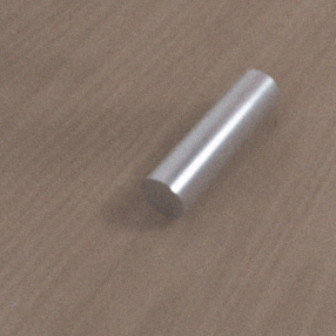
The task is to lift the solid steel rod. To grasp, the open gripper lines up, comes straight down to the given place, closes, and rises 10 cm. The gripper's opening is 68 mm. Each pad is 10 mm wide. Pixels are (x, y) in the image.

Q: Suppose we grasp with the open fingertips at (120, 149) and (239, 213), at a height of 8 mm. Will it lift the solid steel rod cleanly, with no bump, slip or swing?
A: Yes.
